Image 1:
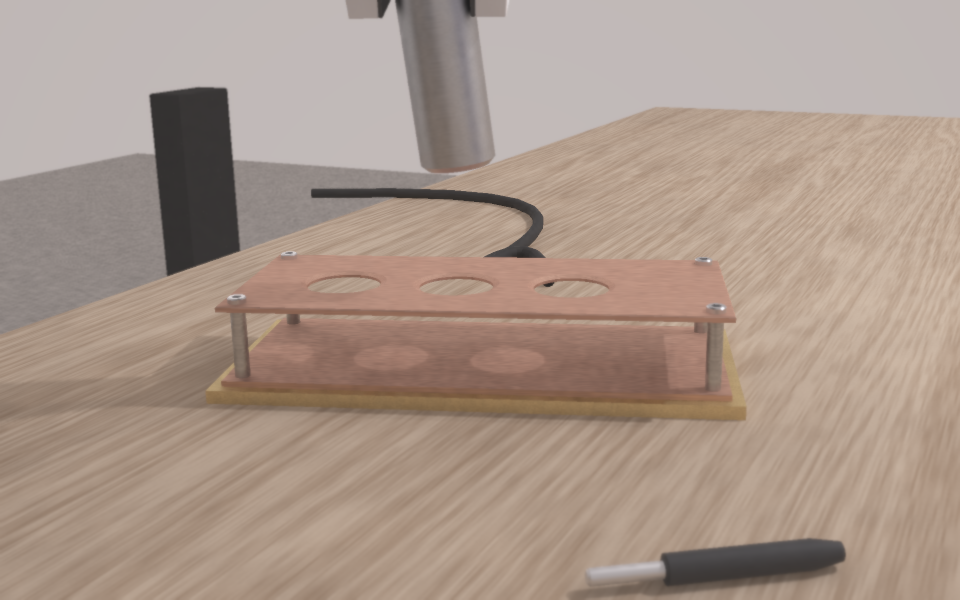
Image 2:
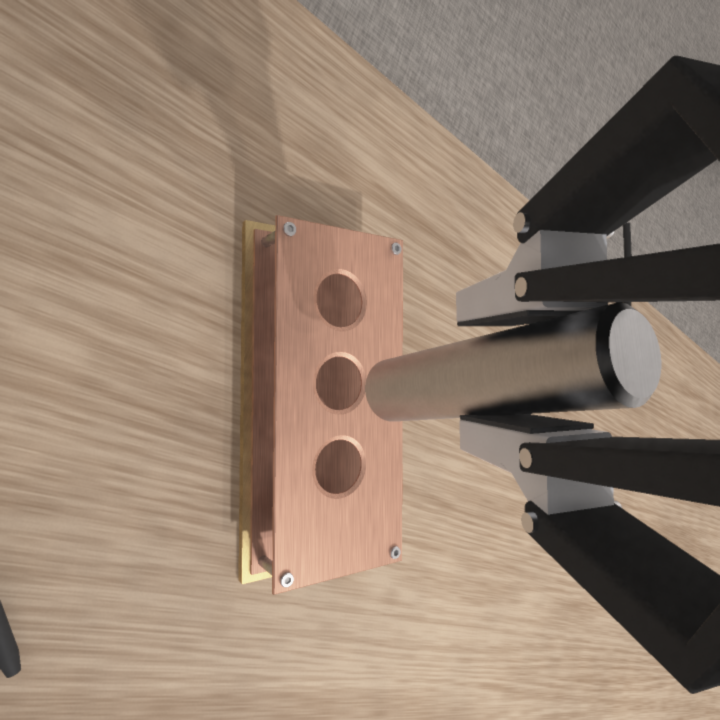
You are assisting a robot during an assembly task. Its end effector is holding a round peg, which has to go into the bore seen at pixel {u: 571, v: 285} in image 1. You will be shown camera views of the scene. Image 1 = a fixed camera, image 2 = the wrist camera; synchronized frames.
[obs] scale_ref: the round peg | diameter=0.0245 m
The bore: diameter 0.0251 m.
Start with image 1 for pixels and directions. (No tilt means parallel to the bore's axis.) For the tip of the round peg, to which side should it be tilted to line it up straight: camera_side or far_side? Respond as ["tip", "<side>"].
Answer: ["tip", "camera_side"]
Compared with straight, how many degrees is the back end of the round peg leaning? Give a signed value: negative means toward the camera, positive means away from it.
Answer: -2°
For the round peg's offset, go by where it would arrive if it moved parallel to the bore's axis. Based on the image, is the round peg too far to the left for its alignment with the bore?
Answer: Yes
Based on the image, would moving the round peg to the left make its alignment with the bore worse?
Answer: Yes
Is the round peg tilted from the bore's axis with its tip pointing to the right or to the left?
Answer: right
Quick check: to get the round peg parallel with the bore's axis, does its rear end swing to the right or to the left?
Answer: right
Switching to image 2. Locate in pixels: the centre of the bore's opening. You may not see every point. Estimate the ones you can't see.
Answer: (340, 466)
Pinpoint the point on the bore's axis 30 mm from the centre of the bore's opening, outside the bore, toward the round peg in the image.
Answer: (378, 478)
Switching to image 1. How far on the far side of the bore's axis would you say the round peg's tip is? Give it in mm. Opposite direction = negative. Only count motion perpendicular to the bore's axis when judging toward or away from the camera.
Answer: 1.2
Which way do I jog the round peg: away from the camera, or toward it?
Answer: toward
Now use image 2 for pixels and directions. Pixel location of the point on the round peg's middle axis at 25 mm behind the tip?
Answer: (428, 384)
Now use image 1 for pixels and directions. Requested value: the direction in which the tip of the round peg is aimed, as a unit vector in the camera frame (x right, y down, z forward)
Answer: [0.14, 0.94, 0.30]
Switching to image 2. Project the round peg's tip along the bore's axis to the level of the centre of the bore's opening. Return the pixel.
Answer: (336, 387)
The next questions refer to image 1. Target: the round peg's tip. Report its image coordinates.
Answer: (458, 166)
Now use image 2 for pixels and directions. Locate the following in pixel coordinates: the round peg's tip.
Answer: (388, 390)
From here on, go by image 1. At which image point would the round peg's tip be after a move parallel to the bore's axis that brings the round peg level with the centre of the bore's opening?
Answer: (461, 285)
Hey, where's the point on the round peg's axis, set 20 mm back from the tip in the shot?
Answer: (449, 104)
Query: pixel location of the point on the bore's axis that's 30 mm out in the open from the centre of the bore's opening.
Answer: (571, 196)
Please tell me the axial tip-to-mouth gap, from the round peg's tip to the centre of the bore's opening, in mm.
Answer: 40.1
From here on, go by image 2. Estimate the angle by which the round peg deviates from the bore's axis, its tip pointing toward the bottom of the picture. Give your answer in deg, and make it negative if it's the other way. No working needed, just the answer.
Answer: 6
